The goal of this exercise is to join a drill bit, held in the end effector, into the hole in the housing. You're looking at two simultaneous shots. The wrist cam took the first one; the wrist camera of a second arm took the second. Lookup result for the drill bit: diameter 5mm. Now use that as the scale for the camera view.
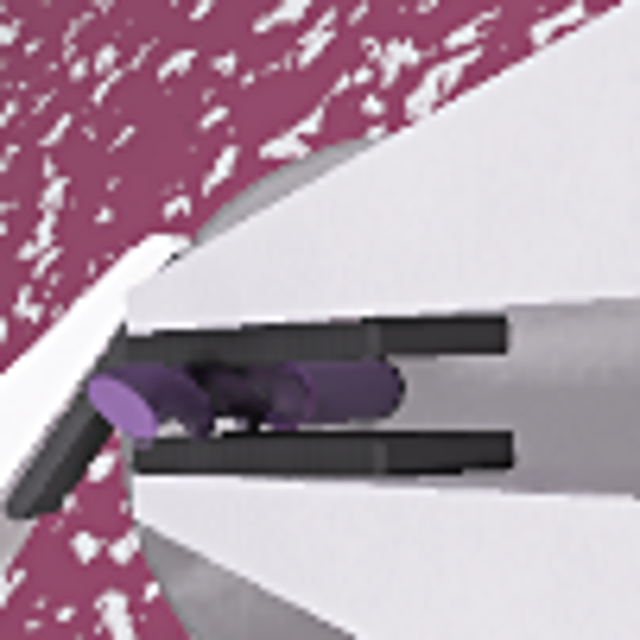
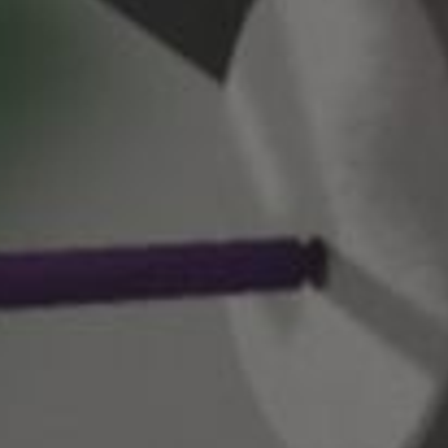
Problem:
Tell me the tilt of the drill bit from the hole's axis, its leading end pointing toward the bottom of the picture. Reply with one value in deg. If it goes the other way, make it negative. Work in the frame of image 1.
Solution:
0

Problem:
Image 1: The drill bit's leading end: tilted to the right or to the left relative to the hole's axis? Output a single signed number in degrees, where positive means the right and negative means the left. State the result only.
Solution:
0
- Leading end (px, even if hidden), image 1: (370, 388)
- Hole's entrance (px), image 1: (373, 389)
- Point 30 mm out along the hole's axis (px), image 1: (285, 397)
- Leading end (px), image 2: (300, 263)
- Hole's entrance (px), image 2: (316, 263)
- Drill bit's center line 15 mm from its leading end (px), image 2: (147, 272)
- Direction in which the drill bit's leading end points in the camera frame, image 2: [0.87, 0.01, 0.50]
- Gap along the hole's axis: 1.6 mm
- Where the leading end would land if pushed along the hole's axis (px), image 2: (316, 262)
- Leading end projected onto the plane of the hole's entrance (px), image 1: (374, 388)

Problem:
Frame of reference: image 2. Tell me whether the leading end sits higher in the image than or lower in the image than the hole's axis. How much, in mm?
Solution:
0.1 mm higher
